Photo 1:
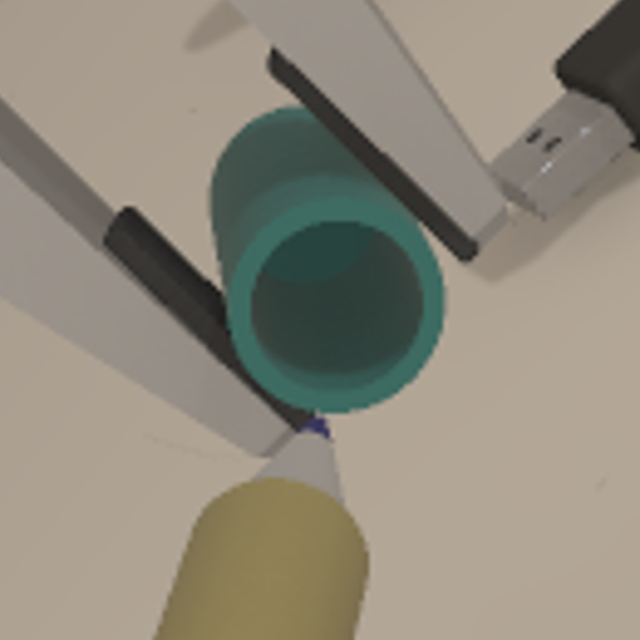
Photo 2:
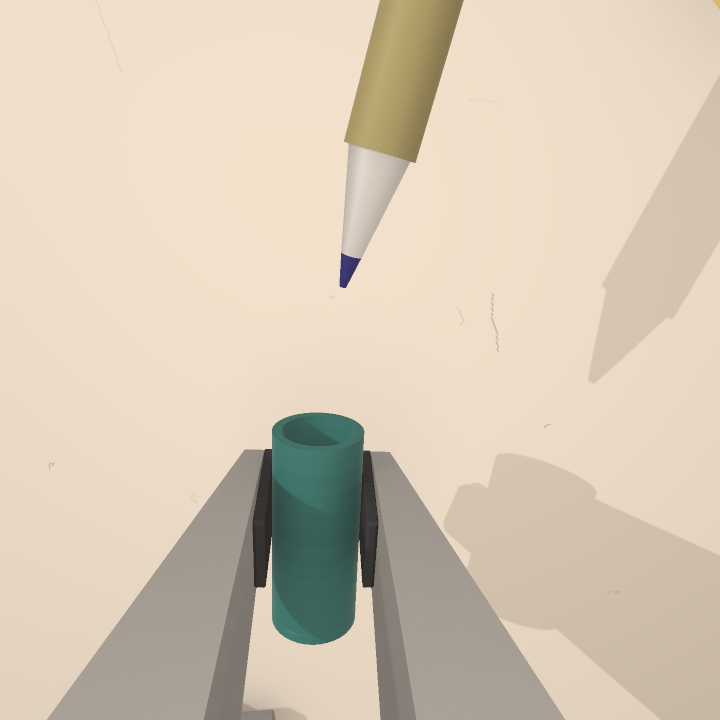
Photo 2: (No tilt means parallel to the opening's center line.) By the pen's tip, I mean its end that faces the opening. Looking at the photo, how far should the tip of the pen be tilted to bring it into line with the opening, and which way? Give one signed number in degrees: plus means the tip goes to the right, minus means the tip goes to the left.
13°
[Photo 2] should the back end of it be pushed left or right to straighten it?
left
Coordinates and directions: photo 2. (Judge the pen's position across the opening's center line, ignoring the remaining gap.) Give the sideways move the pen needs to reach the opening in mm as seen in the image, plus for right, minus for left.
-3.2 mm
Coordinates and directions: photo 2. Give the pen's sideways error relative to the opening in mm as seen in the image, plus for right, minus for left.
+3.2 mm
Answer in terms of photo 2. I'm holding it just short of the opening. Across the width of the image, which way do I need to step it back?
To the left.
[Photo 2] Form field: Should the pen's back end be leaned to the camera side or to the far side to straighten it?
The back end should be leaned 2° to the far side.
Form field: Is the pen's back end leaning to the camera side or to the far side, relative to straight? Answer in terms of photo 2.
The back end leans 2° to the camera side.
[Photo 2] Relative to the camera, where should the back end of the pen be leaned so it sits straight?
Away from the camera
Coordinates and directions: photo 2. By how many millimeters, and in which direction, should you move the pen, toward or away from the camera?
1.0 mm away from the camera
